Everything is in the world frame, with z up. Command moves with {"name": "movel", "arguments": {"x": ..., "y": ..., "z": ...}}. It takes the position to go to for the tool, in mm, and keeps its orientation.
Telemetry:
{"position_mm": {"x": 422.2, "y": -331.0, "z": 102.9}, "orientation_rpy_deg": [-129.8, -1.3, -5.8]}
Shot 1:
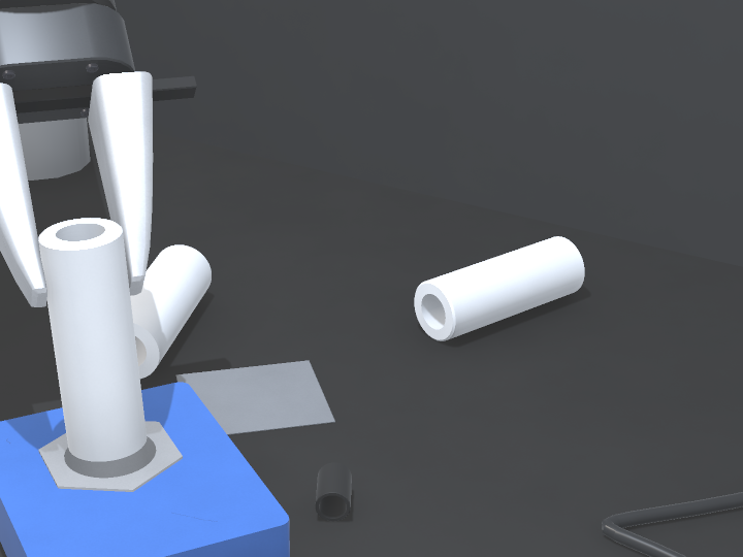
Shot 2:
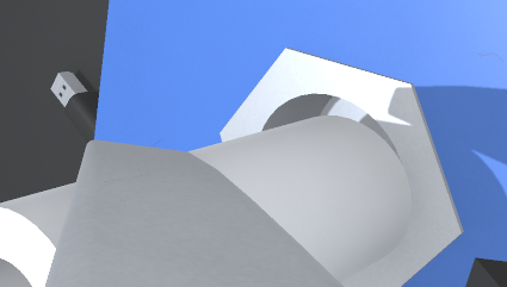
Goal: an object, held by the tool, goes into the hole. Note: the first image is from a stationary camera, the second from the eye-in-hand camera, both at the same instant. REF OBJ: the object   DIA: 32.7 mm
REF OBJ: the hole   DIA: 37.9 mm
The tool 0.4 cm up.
{"name": "movel", "arguments": {"x": 422.2, "y": -331.0, "z": 106.9}}
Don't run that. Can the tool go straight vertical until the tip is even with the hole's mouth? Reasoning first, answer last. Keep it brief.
Now at {"x": 422.2, "y": -331.0, "z": 102.9}
Move by {"x": 0.0, "y": 0.0, "z": -2.6}
x: 422.2 + 0.0 = 422.2
y: -331.0 + 0.0 = -331.0
z: 102.9 - 2.6 = 100.3
So: {"name": "movel", "arguments": {"x": 422.2, "y": -331.0, "z": 100.3}}
